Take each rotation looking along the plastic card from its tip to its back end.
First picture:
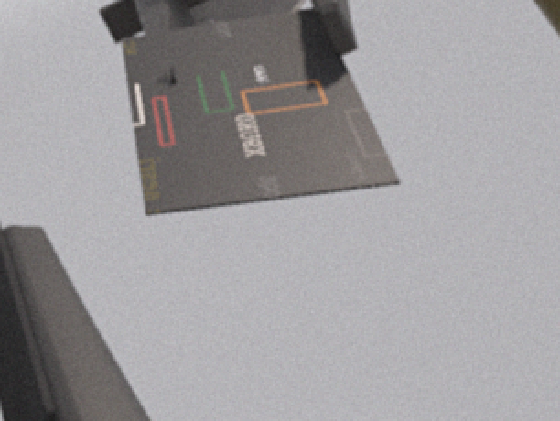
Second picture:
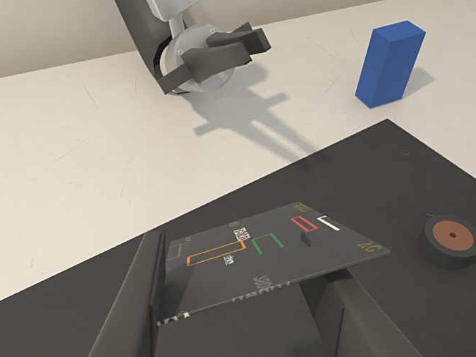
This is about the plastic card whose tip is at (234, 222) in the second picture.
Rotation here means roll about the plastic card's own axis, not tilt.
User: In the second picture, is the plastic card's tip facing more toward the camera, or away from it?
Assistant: away
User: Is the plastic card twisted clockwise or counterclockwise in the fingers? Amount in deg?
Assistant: clockwise, 19 deg
